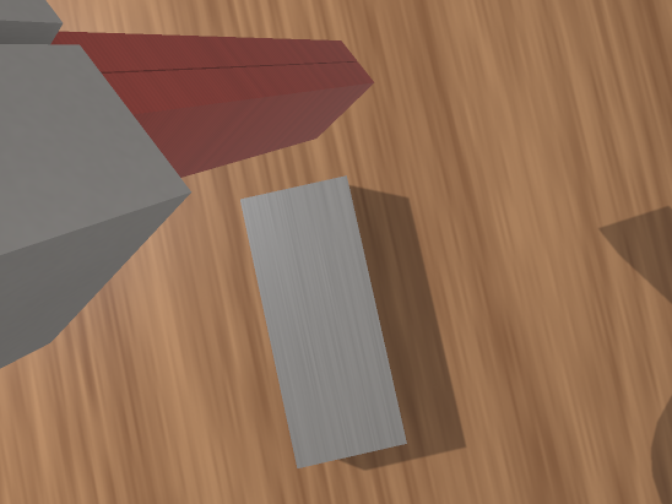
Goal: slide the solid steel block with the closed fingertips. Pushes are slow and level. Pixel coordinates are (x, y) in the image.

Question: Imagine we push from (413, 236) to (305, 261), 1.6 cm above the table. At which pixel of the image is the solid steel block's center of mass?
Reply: (324, 316)

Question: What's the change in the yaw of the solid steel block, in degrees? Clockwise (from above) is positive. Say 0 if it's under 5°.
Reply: -34
